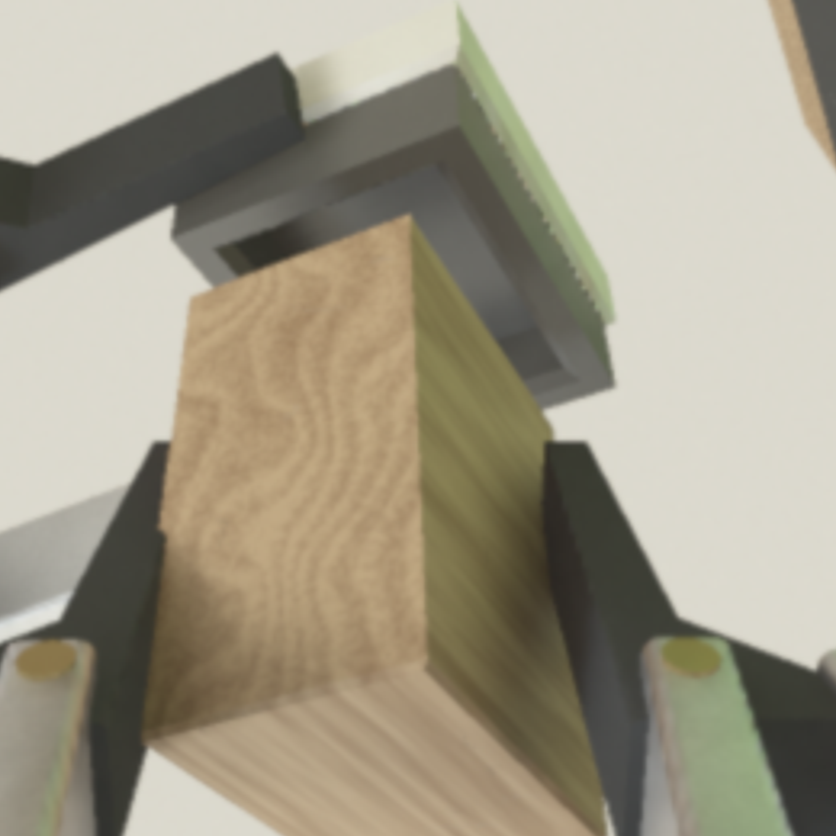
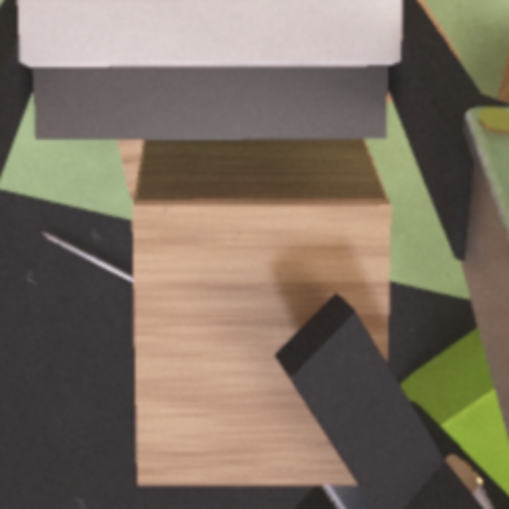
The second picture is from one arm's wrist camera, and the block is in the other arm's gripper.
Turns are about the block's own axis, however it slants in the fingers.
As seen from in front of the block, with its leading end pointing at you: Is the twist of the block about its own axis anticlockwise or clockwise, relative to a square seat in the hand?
Clockwise
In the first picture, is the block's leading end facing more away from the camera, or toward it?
Away
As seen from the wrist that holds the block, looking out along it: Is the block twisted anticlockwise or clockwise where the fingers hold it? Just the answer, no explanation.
Anticlockwise
